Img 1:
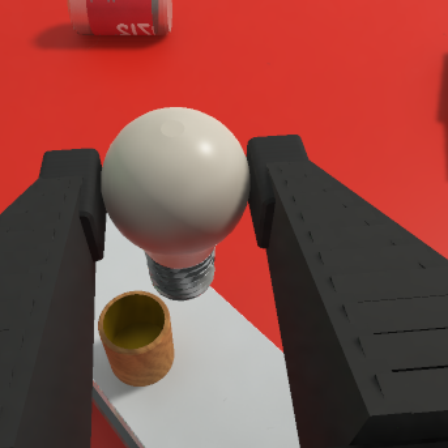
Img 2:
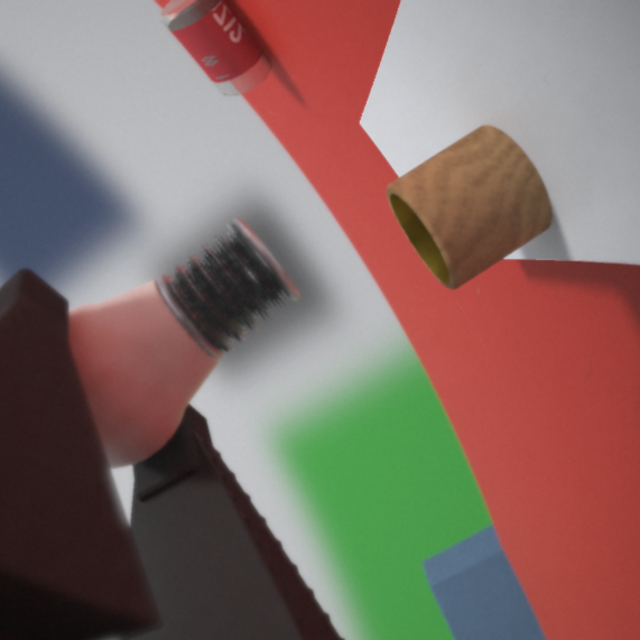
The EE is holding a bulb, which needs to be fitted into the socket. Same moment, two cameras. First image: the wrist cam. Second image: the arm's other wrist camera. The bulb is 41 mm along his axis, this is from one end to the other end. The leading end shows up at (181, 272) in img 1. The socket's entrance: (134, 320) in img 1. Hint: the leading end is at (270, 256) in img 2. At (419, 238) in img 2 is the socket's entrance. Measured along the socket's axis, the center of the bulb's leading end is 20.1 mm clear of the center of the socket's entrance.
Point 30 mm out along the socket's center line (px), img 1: (115, 242)
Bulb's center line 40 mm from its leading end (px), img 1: (172, 133)
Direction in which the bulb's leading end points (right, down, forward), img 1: [0.01, 0.59, 0.81]
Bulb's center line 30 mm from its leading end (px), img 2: (100, 389)
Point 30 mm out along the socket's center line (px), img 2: (254, 344)
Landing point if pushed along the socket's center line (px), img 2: (393, 174)
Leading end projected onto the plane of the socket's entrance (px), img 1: (185, 321)
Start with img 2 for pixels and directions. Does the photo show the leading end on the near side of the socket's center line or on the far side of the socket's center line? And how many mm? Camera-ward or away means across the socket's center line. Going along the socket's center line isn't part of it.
Near side, 9 mm
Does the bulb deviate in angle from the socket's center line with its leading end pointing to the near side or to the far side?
Far side
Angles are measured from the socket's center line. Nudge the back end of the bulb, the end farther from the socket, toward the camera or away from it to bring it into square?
Away from it
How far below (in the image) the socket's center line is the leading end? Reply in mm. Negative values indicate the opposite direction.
-9
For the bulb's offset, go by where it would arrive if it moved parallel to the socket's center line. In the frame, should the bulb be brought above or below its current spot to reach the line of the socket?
Below
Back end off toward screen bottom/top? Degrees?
Toward screen bottom, 3.5°
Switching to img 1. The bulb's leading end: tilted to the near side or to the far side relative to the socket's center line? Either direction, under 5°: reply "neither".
Far side
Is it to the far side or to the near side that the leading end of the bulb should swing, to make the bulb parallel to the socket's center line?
Near side
